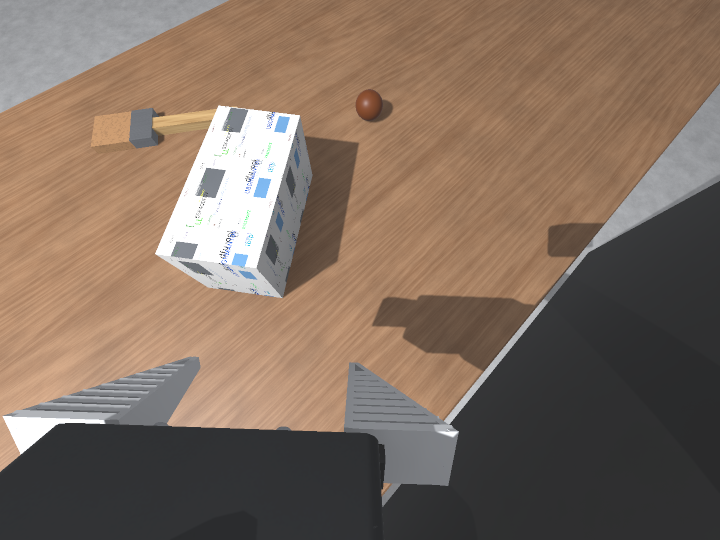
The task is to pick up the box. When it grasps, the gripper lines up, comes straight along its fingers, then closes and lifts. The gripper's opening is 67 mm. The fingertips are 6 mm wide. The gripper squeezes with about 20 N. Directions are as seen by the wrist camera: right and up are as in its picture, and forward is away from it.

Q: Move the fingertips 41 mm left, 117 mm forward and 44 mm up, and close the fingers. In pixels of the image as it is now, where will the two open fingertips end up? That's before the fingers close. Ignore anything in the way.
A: [226, 267] and [305, 270]

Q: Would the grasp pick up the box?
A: No.
